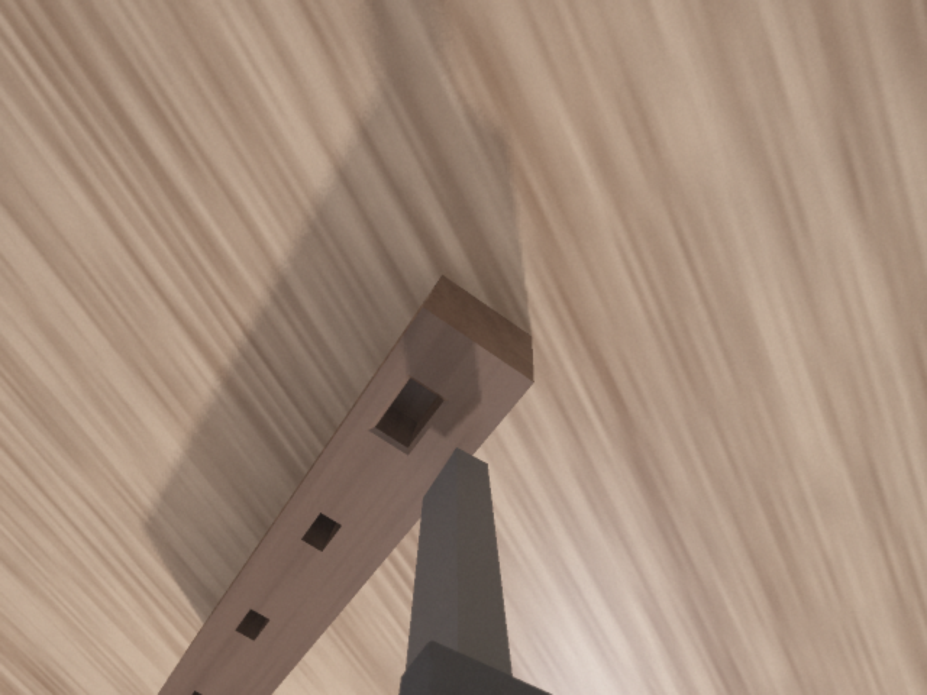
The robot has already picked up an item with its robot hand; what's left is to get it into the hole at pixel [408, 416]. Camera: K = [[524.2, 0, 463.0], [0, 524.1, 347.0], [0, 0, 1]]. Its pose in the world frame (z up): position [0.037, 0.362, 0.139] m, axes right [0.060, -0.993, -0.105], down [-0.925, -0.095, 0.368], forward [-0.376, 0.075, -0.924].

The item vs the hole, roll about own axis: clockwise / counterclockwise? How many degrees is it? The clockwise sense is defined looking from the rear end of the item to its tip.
3.3 deg counterclockwise
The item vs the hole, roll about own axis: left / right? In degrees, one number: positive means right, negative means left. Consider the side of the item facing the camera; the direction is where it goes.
-3.3
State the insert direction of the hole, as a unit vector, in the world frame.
[0.00, 0.00, -1.00]
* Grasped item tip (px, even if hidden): [455, 478]
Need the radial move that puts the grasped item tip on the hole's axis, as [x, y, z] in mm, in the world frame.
[11.1, 12.9, 0.0]
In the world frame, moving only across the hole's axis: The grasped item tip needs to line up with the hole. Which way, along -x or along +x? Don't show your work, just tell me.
+x
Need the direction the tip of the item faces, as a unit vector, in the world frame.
[-0.08, 0.12, -0.99]
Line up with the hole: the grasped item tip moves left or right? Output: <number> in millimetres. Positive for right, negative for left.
-15
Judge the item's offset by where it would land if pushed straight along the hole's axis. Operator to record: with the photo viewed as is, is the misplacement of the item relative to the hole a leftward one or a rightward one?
Rightward
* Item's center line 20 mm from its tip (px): [455, 533]
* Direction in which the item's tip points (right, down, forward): [-0.02, -0.30, 0.95]
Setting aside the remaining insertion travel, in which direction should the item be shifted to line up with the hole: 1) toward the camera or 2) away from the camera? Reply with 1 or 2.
1
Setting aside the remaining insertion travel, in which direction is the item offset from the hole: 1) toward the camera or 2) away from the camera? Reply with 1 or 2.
2
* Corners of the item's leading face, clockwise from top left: [457, 450], [482, 462], [452, 506], [428, 494]
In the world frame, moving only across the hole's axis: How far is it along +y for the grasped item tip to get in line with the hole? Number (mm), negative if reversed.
13
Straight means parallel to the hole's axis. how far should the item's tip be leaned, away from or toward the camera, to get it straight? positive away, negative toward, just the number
-6.1°
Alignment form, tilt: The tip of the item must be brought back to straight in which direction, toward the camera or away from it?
The tip must be brought back 6.1° toward the camera.
